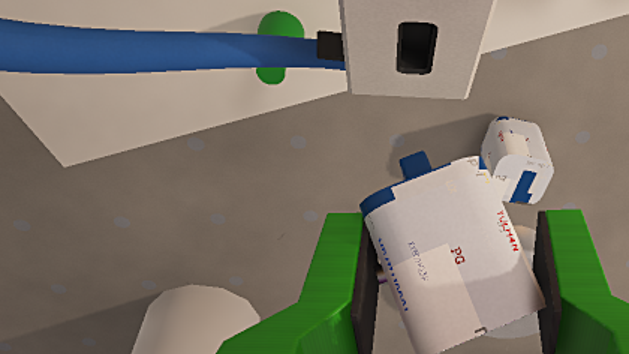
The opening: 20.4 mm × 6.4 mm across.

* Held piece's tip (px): x=413, y=167
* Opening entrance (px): x=415, y=50
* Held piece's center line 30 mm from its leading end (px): x=465, y=292
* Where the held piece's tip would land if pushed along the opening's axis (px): x=414, y=66
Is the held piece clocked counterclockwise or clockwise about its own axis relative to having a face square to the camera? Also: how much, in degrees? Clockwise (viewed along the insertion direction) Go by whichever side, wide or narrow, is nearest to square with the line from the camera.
Clockwise, 3 degrees
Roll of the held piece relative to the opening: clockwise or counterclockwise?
Counterclockwise
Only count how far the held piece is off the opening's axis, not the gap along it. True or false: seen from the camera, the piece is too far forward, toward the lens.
False
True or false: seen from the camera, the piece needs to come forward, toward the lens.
True
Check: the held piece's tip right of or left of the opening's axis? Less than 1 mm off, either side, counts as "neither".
neither
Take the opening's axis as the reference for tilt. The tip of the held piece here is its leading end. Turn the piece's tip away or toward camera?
away
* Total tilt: 22 degrees
